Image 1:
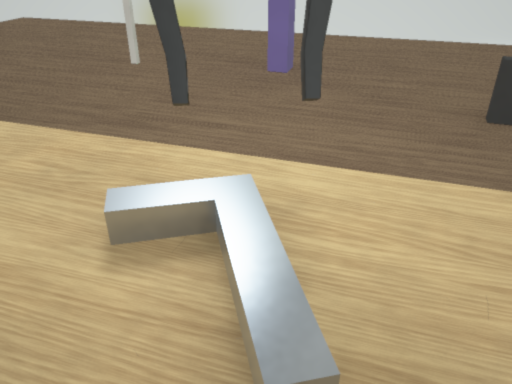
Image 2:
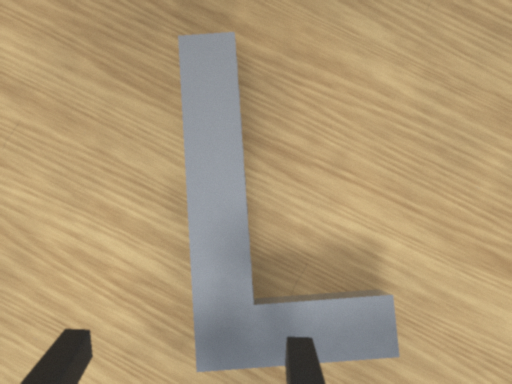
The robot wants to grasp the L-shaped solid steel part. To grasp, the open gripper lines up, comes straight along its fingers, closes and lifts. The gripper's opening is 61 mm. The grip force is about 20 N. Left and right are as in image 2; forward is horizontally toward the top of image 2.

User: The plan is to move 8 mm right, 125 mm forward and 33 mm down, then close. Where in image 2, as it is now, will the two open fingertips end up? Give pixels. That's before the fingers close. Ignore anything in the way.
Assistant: (151, 18) and (297, 23)

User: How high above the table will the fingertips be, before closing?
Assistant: 45 mm

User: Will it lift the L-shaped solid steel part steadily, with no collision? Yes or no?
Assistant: No

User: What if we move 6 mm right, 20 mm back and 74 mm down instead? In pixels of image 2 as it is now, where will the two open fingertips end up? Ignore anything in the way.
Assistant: (158, 352) and (287, 356)
